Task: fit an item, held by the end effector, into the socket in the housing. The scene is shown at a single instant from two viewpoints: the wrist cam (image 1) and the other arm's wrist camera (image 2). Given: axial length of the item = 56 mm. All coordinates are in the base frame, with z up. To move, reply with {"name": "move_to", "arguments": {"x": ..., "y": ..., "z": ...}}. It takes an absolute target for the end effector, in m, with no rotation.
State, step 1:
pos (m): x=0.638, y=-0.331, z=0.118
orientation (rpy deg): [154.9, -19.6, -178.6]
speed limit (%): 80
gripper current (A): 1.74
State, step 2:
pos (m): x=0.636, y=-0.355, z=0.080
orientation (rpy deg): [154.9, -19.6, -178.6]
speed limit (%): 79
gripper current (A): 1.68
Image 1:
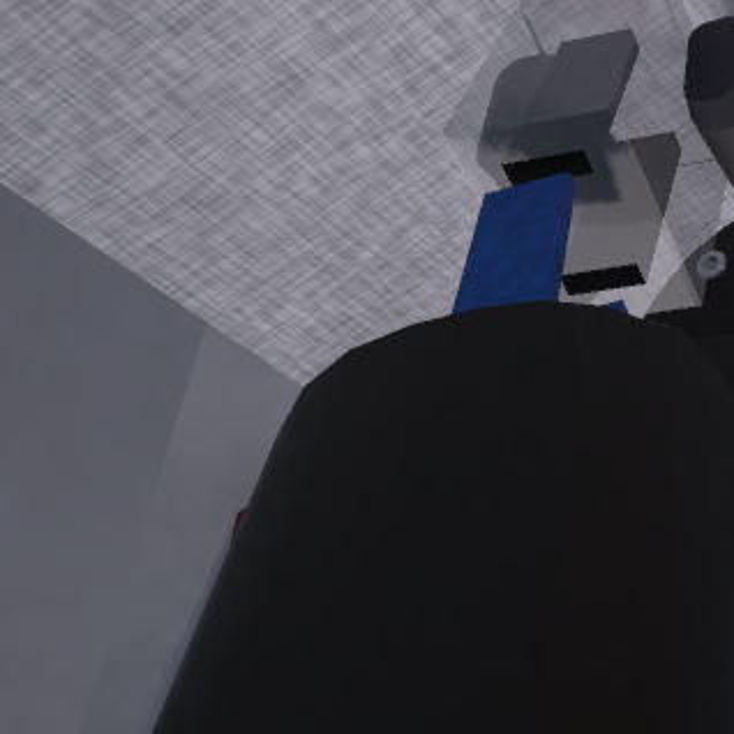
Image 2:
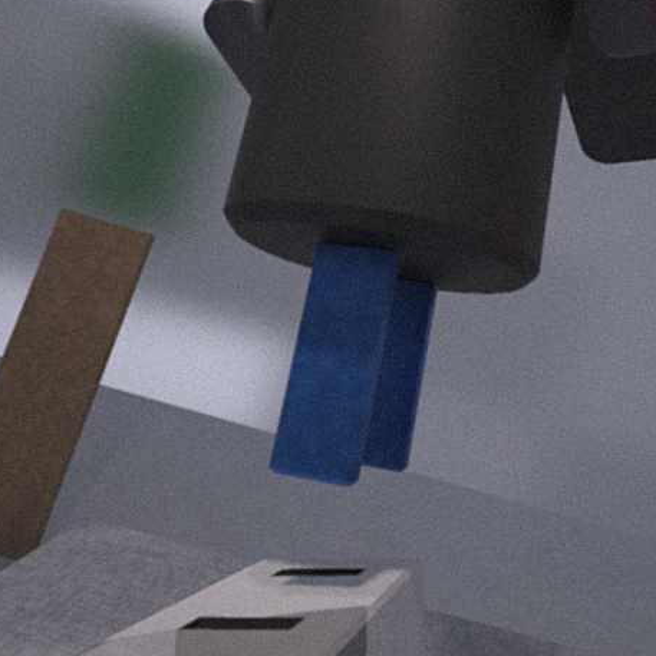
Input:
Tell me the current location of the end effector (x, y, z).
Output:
x=0.636, y=-0.355, z=0.080

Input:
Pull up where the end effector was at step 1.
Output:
x=0.638, y=-0.331, z=0.118
